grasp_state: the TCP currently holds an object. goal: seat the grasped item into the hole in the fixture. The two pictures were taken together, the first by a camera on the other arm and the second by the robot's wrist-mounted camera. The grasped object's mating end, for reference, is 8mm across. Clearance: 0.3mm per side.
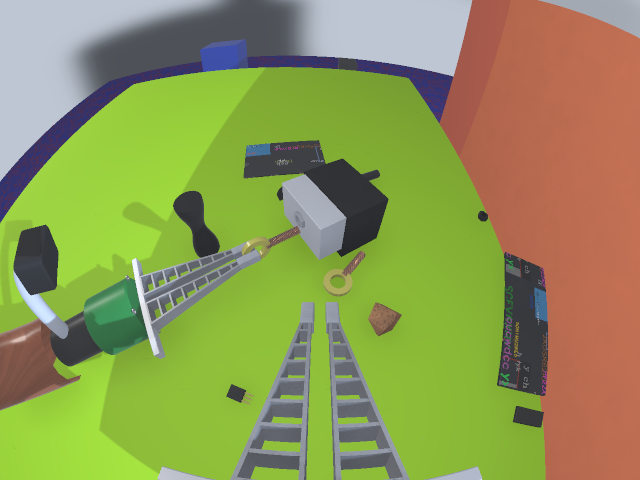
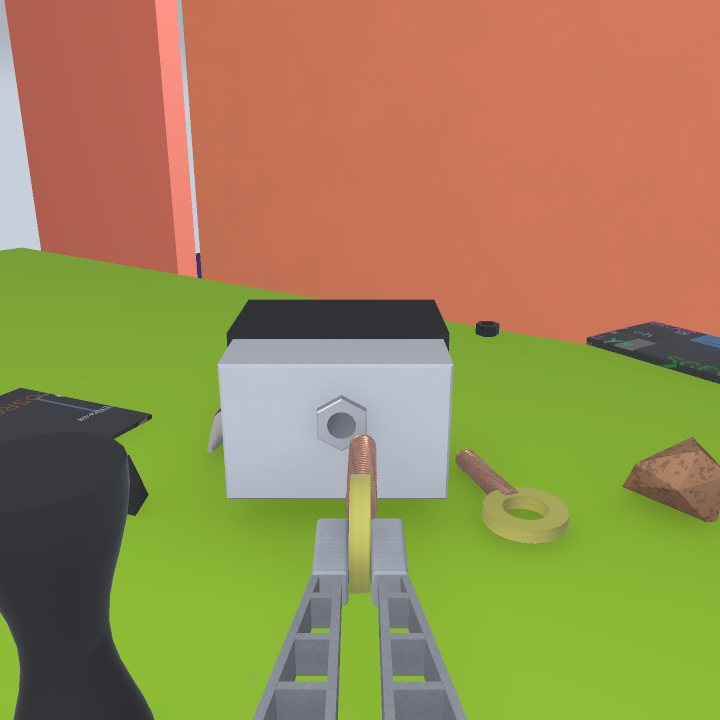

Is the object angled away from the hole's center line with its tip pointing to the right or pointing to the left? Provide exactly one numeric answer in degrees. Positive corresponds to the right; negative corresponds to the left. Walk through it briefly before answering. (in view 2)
Tip at (362, 445)
50 mm back along its center line: (360, 552)
If it were straight, that would be at (364, 543)
The difference has a component of 3.6 px to the left
At about 4.48 px/mm, that's 3.6 / 4.48 = 0.8 mm
Its rear end leans asin(0.8 / 50) = 1° that way, so its tip points to the right
Answer: 1
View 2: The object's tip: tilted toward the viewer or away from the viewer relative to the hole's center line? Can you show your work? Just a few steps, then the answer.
Tip at (362, 445)
50 mm back along its center line: (360, 552)
If it were straight, that would be at (364, 543)
The difference has a component of 9.9 px away from the viewer
At about 3.86 px/mm, that's 9.9 / 3.86 = 2.6 mm
Its rear end leans asin(2.6 / 50) = 3° that way, so its tip points toward the viewer
Answer: toward
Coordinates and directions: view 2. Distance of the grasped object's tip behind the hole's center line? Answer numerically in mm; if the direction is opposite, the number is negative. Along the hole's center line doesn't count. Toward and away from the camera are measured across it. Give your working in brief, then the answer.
View 2: tip at (362, 445), hole at (341, 425)
View 1: tip at (298, 229), hole at (297, 220)
Let g be the gap along the axis, d the offset away from view 2's camera, and s the offset to the right in view 2
s ≈ 6.3 mm
In view 2 it looks 5.5 mm out along the axis: 0.41 g + 0.91 d - 0.04 s = 5.5
In view 1 it looks 2.9 mm out along the axis: 0.95 g + 0.26 d - 0.19 s = 2.9
Solving: g = 2.9 mm, d = 5.0 mm
Answer: 5.0
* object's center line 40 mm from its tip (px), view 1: (259, 248)
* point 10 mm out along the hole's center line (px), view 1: (288, 224)
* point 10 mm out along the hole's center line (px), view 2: (340, 440)
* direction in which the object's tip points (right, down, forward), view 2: [0.02, -0.36, 0.93]
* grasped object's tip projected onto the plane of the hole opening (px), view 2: (362, 441)
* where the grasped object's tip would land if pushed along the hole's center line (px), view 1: (301, 228)
